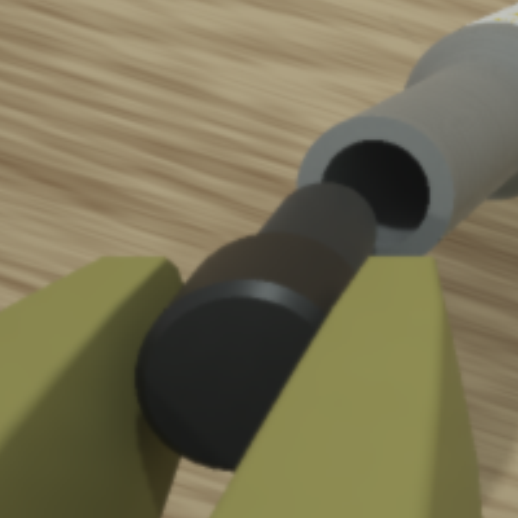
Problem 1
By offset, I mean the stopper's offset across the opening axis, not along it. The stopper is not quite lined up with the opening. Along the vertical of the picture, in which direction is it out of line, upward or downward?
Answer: Downward
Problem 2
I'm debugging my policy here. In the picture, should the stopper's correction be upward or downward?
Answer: Upward
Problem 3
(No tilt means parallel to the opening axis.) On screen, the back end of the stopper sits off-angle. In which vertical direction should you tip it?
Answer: Up
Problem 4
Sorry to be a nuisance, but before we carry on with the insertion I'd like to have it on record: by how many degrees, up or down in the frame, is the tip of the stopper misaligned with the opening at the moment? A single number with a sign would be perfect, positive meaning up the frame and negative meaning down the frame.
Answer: +3°
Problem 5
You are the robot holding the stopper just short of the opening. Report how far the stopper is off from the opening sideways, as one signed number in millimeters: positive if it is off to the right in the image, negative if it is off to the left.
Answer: -4.6 mm
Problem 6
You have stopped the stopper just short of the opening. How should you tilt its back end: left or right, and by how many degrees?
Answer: Left, 11°
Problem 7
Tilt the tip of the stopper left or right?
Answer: Right
